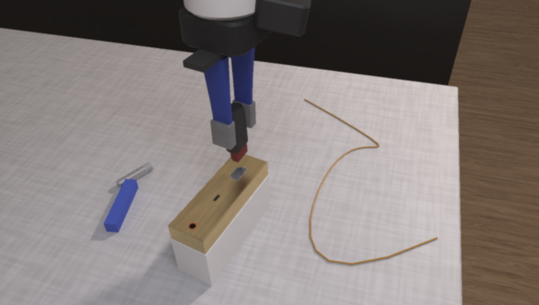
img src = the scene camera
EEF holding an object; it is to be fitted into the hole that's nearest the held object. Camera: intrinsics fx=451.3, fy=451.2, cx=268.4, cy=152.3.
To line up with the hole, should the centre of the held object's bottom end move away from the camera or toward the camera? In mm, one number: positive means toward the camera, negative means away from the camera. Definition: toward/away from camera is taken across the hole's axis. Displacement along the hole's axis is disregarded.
5.7

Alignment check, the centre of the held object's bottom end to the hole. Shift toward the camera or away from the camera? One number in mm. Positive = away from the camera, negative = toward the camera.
-5.7

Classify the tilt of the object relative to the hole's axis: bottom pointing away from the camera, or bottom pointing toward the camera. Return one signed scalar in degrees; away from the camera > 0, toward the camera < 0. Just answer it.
1.8
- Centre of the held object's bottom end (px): (238, 155)
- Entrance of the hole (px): (237, 173)
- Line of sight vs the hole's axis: 46.6°
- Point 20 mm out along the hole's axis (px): (236, 157)
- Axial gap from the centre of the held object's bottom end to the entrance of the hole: 17.6 mm
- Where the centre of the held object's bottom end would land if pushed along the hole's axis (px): (239, 168)
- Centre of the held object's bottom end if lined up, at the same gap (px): (236, 159)
